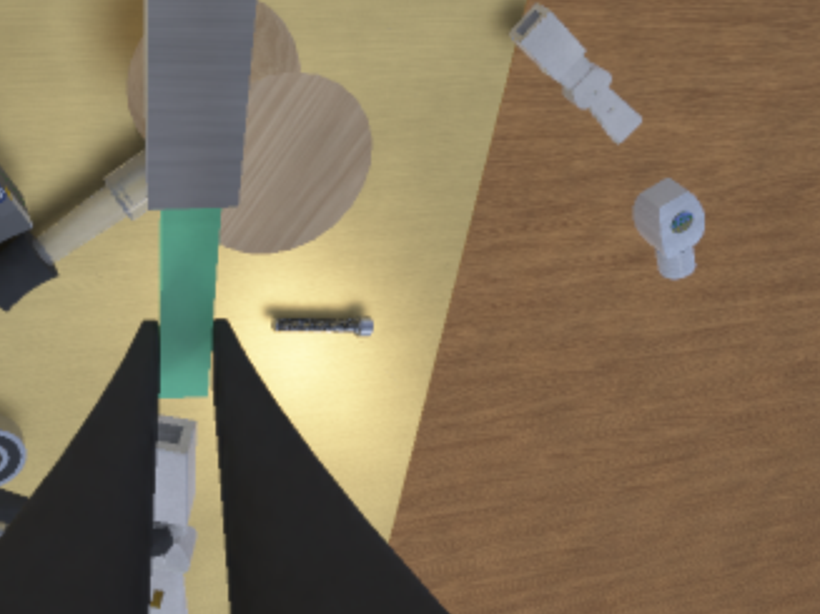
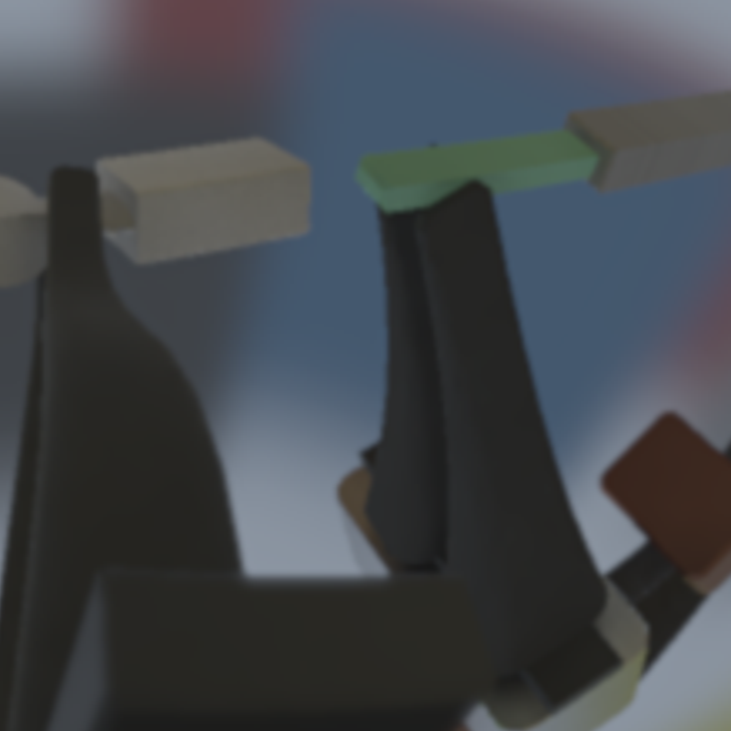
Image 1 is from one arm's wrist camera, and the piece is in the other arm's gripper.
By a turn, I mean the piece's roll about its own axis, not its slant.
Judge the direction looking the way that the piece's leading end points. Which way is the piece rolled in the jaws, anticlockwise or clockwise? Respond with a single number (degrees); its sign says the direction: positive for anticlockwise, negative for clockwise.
16.9

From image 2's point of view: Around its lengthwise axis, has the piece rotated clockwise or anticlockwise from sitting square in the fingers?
anticlockwise

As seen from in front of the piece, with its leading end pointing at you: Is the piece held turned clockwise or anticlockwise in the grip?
clockwise

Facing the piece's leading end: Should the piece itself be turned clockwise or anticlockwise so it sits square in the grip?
anticlockwise
